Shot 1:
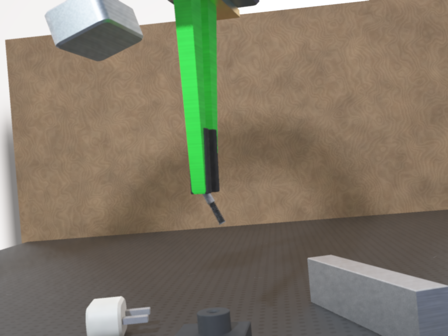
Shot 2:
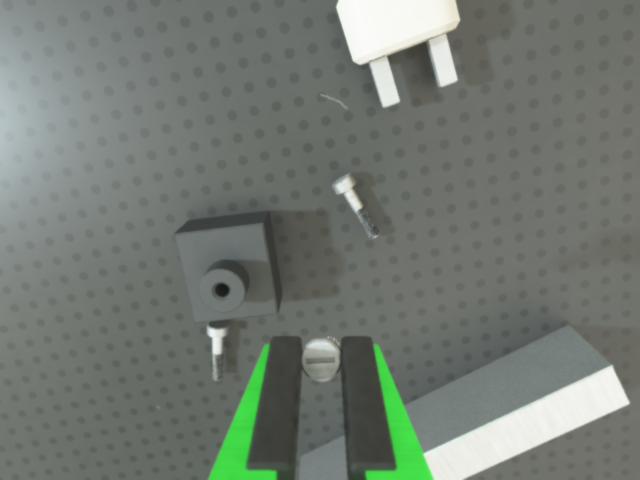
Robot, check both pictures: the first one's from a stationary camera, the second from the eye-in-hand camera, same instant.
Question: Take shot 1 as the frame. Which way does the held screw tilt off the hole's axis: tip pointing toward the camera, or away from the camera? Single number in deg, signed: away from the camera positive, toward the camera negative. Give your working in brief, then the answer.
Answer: If it were straight, the held screw would be seen about 85° from end-on
It's seen about 86° from end-on
Its rear end leans 86 - 85 = 1° away from the camera, so its tip points toward the camera
So: -1
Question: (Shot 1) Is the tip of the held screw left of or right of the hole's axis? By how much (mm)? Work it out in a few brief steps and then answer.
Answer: Tip at (222, 223), hole at (213, 311)
Gap along the axis ≈ 43.6 mm
Pushed straight in, it lands at (228, 294)
Its miss has a component of 16.7 px right
Scale that way ≈ 1.74 px/mm
Offset = 16.7 / 1.74 = 9.6 mm
So: right, 9.6 mm
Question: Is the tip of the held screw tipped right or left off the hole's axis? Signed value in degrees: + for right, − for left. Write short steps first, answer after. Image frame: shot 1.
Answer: Tip at (222, 223)
20 mm back along its center line: (206, 194)
If it were straight, that would be at (219, 190)
The difference has a component of 13.3 px left
At about 1.64 px/mm, that's 13.3 / 1.64 = 8.1 mm
Its rear end leans asin(8.1 / 20) = 24° that way, so its tip points right
So: +24
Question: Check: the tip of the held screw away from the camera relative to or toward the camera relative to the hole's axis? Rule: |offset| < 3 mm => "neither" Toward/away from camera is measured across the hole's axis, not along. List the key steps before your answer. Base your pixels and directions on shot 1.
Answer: Shot 1: tip at (222, 223), hole at (213, 311)
Shot 2: tip at (330, 344), hole at (221, 291)
Let g be the gap along the axis, d the offset away from shot 1's camera, and s the offset to the right in shot 1
s ≈ 9.6 mm
In shot 1 it looks 51.5 mm out along the axis: 0.97 g + 0.23 d = 51.5
In shot 2 it looks 0.2 mm out along the axis: 0.45 g - 0.64 d + 0.62 s = 0.2
Solving: g = 43.7 mm, d = 39.7 mm
So: away
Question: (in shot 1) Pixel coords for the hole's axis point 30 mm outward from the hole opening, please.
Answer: (208, 255)
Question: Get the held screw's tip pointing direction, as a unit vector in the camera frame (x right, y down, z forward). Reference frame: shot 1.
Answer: [0.48, 0.88, -0.02]
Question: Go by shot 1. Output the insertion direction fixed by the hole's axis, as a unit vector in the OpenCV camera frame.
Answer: [0.08, 1.00, -0.01]
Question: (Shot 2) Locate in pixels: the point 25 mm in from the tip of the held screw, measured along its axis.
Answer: (322, 358)
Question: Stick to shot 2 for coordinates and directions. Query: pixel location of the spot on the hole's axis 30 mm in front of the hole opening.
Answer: (201, 329)
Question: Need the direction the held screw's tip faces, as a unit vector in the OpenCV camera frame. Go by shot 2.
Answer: [0.10, 0.10, 0.99]
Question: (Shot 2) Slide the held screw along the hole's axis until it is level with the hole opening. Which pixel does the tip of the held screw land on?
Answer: (328, 285)
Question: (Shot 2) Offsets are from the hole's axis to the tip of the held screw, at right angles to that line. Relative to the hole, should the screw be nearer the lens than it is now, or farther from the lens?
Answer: Farther
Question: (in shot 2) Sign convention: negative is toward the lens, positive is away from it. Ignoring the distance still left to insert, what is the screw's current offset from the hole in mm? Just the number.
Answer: -12.7
